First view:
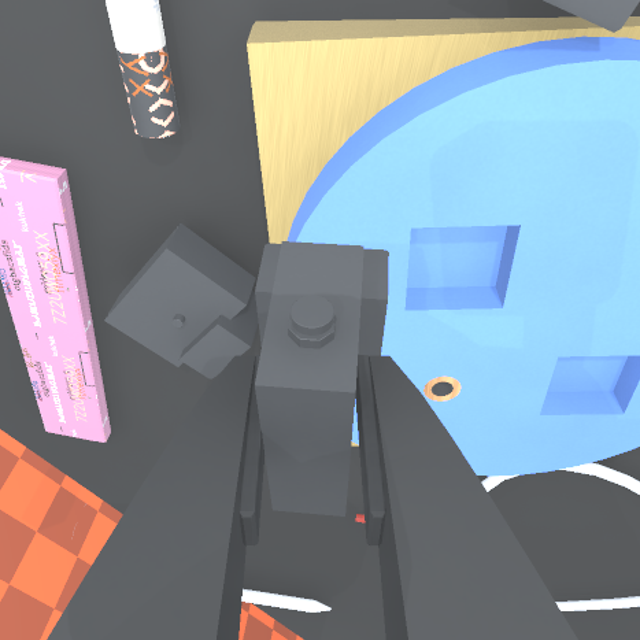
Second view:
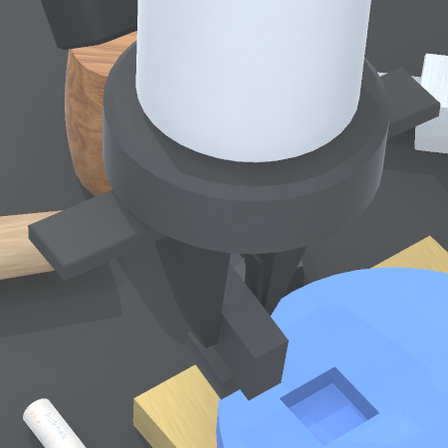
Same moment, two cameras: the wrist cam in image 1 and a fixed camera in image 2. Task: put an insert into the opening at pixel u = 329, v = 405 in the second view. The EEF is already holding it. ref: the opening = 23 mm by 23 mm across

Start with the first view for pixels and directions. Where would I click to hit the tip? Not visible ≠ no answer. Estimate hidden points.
[326, 287]
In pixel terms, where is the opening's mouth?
[459, 270]
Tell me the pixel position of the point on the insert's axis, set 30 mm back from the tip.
[309, 436]
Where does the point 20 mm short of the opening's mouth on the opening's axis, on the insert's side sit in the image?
[475, 330]
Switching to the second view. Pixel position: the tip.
[230, 361]
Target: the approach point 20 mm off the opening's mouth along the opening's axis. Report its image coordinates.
[335, 366]
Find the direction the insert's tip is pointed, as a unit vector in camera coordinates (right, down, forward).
[-0.08, 0.58, 0.81]
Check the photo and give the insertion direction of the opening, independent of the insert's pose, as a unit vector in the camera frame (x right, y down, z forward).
[-0.06, 0.70, 0.71]
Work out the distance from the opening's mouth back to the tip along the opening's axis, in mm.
26.0 mm
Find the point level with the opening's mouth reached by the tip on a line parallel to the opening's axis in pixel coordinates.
[225, 413]
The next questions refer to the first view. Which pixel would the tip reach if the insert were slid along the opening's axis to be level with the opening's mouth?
[327, 210]
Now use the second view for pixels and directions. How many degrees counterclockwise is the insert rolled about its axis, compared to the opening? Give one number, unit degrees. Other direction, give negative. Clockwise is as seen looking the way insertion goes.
-3
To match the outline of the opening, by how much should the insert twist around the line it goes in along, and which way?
Anticlockwise, 3°.
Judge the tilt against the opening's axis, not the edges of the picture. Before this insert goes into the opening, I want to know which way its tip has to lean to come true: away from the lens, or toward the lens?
Toward the lens
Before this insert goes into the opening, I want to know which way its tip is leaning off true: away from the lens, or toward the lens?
Away from the lens
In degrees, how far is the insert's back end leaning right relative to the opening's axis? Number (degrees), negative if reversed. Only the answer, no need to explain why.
2
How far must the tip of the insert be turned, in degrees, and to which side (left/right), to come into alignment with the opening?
2 degrees, right
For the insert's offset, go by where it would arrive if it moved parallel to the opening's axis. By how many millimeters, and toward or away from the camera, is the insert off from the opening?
7.8 mm toward the camera.
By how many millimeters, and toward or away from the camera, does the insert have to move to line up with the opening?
7.8 mm away from the camera.
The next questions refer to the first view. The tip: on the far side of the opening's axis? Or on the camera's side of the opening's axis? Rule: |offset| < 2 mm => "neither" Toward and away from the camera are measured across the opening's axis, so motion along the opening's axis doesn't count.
camera's side
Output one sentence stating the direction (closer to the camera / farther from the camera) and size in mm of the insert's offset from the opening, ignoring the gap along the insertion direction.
The insert is 21.0 mm closer to the camera.
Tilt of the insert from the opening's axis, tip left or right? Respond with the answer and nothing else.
right
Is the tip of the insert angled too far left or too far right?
Too far right
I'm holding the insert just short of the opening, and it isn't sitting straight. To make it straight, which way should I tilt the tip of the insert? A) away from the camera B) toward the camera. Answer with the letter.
A
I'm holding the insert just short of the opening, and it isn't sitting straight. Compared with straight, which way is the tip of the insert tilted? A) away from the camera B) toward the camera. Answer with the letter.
B
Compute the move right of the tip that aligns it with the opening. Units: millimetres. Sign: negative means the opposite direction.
26.2
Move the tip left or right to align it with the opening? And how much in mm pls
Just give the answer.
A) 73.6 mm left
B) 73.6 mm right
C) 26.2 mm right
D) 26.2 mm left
C
